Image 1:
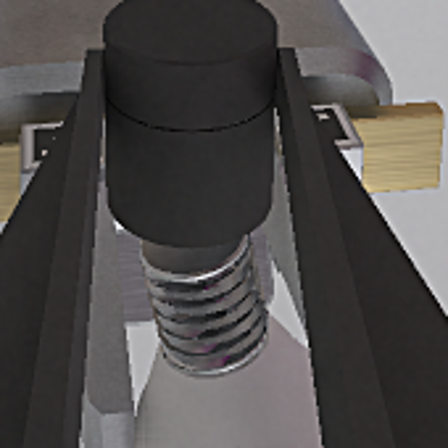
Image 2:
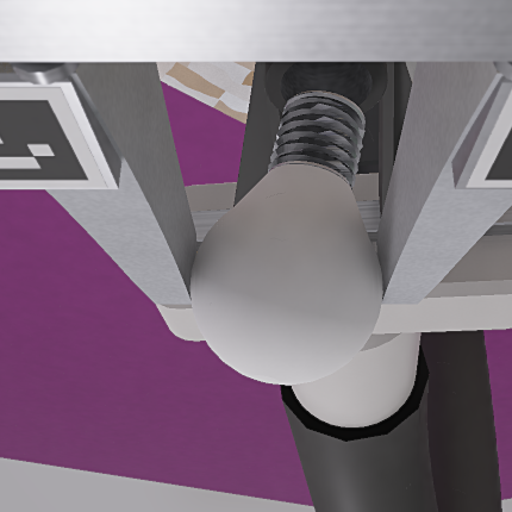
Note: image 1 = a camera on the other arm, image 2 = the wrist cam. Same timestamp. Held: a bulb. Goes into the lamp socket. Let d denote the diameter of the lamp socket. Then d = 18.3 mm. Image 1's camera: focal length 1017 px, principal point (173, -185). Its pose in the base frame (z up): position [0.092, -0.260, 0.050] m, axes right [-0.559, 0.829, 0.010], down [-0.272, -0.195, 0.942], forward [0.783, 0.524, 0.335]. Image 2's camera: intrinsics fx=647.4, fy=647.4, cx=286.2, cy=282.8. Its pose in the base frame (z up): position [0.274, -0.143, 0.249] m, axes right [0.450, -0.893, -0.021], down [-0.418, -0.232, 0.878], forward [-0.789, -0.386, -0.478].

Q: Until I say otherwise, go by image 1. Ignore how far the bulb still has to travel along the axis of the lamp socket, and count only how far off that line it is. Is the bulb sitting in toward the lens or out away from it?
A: in
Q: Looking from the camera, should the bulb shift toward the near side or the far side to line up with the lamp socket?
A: Far side
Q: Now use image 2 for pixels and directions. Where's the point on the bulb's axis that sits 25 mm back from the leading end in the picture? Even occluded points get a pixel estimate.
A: (300, 226)
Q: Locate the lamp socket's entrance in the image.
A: (326, 86)
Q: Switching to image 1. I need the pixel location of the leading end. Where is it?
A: (192, 237)
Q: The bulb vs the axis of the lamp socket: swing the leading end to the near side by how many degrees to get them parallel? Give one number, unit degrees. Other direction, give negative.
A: +0.3
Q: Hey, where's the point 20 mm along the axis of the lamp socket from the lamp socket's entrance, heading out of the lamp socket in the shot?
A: (188, 310)
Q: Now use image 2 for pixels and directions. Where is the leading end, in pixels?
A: (324, 116)
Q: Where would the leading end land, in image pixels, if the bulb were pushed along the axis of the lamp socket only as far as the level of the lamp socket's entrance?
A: (324, 93)
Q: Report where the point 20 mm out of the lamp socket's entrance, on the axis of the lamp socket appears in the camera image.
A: (328, 171)
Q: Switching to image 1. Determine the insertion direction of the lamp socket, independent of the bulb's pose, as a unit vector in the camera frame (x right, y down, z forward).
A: [0.00, -0.97, -0.25]
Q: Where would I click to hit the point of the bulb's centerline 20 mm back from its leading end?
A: (219, 349)
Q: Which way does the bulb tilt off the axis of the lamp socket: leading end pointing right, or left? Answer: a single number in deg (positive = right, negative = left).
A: -12.0
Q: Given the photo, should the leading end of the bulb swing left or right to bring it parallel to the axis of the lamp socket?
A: right
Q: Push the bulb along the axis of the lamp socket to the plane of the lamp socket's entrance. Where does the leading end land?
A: (193, 204)
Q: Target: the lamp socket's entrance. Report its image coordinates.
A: (189, 195)
